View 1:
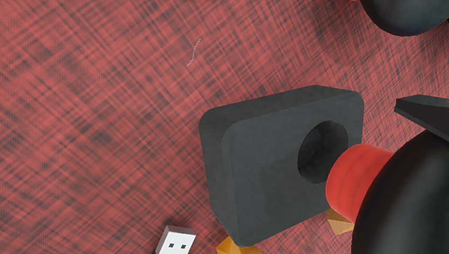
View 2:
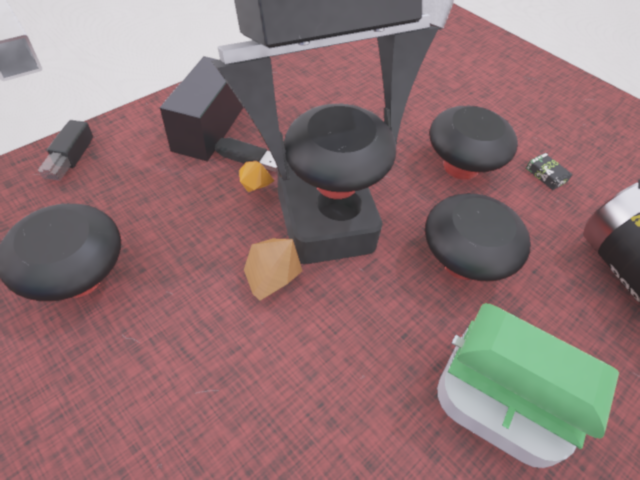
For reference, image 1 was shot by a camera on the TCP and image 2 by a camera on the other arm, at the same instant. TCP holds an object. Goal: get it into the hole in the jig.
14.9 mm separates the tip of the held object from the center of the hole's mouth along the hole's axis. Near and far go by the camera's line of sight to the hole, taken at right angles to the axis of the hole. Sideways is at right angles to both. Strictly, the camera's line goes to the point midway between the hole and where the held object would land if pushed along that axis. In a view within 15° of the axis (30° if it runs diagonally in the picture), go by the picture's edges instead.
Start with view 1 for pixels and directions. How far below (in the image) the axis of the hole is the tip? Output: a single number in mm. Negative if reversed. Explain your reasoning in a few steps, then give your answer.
Tip at (351, 176), hole at (324, 152)
Gap along the axis ≈ 14.9 mm
Pushed straight in, it lands at (318, 160)
Its miss has a component of 9.0 px toward the bottom of the picture
Scale that way ≈ 2.59 px/mm
Offset = 9.0 / 2.59 = 3.5 mm
Answer: 3.5

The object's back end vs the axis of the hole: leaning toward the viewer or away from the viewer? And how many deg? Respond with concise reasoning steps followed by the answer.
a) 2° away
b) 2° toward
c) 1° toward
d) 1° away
If it were straight, the object would be seen about 58° from end-on
It's seen about 60° from end-on
Its back end leans 60 - 58 = 2° away from the viewer, so its tip points toward the viewer
Answer: a
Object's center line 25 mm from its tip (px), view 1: (437, 221)
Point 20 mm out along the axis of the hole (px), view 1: (371, 175)
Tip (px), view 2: (336, 182)
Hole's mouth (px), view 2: (339, 203)
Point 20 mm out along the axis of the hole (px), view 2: (343, 178)
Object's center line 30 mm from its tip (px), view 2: (340, 141)
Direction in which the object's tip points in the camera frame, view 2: [-0.04, 0.58, 0.81]
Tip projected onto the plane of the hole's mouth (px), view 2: (334, 200)

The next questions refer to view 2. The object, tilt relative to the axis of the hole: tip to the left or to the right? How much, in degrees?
Right, 1°

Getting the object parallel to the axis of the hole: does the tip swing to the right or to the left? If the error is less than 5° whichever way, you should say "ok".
ok

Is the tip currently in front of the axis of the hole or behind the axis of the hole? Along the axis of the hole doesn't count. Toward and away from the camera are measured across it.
Behind

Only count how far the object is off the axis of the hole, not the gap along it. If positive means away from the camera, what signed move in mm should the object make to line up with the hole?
-1.8 mm
